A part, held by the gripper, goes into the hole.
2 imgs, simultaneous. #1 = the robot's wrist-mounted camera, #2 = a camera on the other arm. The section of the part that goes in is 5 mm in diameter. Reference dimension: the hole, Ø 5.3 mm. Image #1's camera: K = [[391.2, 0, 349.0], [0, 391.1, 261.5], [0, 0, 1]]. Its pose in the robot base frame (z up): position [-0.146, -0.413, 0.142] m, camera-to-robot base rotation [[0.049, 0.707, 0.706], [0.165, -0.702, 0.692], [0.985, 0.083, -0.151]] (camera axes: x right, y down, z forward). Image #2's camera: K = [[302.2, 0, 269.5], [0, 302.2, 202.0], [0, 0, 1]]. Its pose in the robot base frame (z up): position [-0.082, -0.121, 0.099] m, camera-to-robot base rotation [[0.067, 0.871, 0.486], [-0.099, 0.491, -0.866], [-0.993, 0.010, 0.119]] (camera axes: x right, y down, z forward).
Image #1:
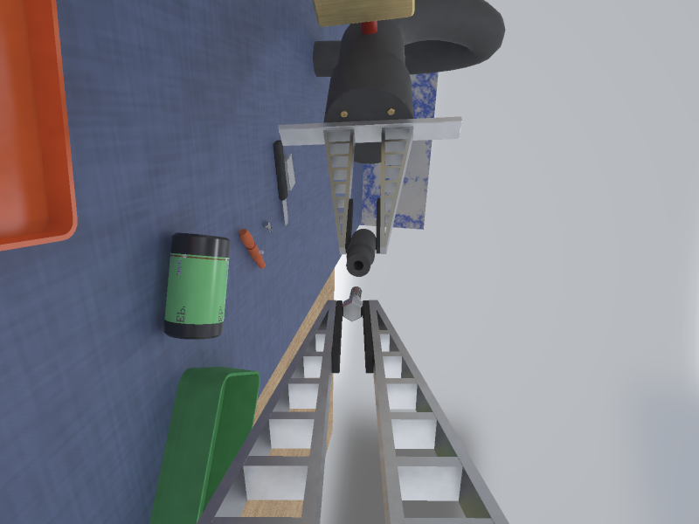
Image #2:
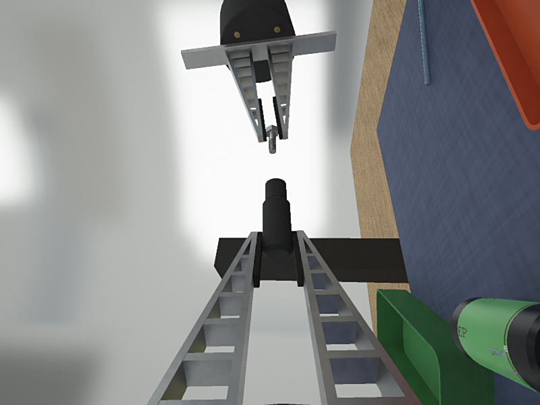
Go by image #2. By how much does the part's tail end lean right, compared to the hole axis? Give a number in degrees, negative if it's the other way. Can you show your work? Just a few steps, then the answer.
Tip at x=272, y=151
20 mm back along its center line: x=272, y=129
If it were straight, that would be at x=272, y=130
The difference has a component of 0.0 px left
At about 1.49 px/mm, that's 0.0 / 1.49 = 0.0 mm
Its tail end leans asin(0.0 / 20) = 0° that way
Answer: 0
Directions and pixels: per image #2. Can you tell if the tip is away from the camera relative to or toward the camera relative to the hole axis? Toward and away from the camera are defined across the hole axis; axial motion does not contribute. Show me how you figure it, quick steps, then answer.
Image #2: tip at x=272, y=151, hole at x=275, y=184
Image #1: tip at x=356, y=291, hole at x=358, y=265
Let g be the gap along the axis, d the offset away from image #2's camera, and s the offset to the right in image #2
s ≈ -1.4 mm
In image #2 it looks 21.1 mm out along the axis: 0.77 g - 0.63 d = 21.1
In image #1 it looks 11.1 mm out along the axis: 0.36 g + 0.9 d + 0.23 s = 11.1
Solving: g = 28.5 mm, d = 1.3 mm
Answer: Away
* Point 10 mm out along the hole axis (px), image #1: x=356, y=272
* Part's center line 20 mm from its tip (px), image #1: x=352, y=310
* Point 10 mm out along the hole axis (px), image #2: x=275, y=171
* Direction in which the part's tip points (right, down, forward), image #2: [0.01, 0.83, -0.56]
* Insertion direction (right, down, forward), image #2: [0.01, 0.81, -0.59]
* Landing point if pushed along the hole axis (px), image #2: x=273, y=186
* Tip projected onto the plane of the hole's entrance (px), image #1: x=361, y=268
